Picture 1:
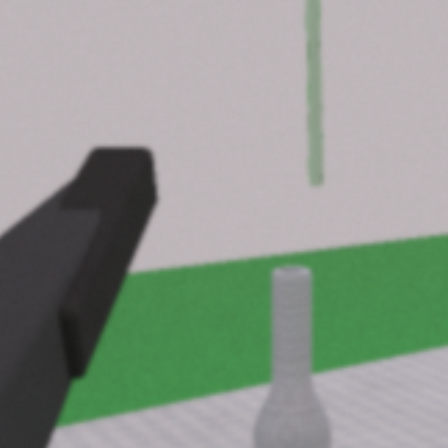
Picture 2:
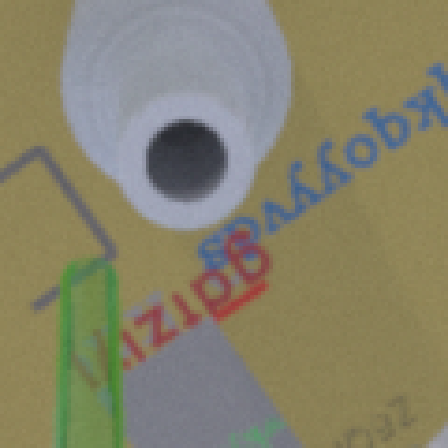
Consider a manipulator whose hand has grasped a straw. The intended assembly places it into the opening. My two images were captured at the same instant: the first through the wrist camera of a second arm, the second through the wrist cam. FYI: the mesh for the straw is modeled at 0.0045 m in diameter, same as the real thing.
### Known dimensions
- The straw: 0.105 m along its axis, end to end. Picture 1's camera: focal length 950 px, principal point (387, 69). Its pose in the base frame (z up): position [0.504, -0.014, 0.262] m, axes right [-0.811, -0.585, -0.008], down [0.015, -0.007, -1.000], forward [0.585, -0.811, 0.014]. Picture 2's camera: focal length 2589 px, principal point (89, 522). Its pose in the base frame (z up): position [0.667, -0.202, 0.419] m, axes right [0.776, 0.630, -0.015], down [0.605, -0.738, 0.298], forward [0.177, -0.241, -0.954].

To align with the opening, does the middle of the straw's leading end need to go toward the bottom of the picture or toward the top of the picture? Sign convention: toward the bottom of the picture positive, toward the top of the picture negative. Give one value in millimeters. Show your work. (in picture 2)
Leading end at (89, 284), opening at (186, 161)
Gap along the axis ≈ 24.3 mm
Pushed straight in, it lands at (94, 223)
Its miss has a component of 61.8 px toward the bottom of the picture
Scale that way ≈ 12.03 px/mm
Offset = 61.8 / 12.03 = 5.1 mm
Answer: -5.1
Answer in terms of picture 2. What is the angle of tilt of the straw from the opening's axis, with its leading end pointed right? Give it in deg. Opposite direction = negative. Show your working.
Leading end at (89, 284)
30 mm back along its center line: (89, 435)
If it were straight, that would be at (82, 385)
The difference has a component of 7.1 px right
At about 15.87 px/mm, that's 7.1 / 15.87 = 0.4 mm
Its back end leans asin(0.4 / 30) = 1° that way, so its leading end points left
Answer: -1
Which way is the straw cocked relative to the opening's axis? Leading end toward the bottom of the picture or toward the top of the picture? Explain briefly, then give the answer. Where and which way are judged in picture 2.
Leading end at (89, 284)
30 mm back along its center line: (89, 435)
If it were straight, that would be at (82, 385)
The difference has a component of 51.0 px toward the bottom of the picture
At about 15.36 px/mm, that's 51.0 / 15.36 = 3.3 mm
Its back end leans asin(3.3 / 30) = 6° that way, so its leading end points toward the top of the picture
Answer: up
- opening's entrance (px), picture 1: (291, 270)
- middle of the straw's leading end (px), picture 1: (316, 186)
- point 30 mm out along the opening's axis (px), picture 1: (290, 169)
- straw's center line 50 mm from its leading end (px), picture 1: (313, 23)
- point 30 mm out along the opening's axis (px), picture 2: (195, 231)
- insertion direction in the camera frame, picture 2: [0.02, -0.30, 0.95]
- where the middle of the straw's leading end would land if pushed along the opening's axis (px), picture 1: (317, 266)
